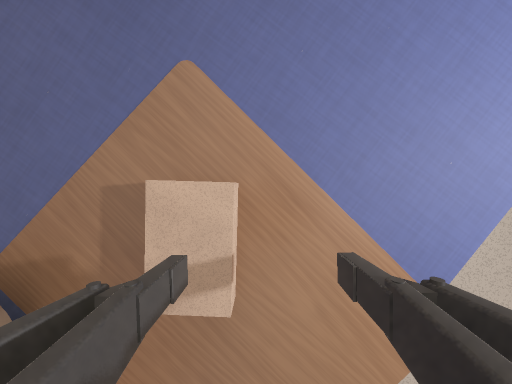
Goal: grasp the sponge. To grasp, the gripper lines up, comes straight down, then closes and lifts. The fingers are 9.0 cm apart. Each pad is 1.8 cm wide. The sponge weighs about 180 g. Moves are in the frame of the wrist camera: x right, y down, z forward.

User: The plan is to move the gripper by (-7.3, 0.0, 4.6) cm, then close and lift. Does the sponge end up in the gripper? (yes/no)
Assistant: no

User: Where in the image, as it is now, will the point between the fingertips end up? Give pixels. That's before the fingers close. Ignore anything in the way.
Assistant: (173, 246)

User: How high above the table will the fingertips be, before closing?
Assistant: 1.9 cm

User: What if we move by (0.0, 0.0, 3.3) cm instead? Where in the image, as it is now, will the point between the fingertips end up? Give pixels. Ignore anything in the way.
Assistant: (260, 251)

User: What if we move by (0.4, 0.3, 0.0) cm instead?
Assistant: (267, 274)

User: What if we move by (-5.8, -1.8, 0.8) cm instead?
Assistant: (171, 235)

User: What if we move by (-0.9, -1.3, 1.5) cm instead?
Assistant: (248, 240)
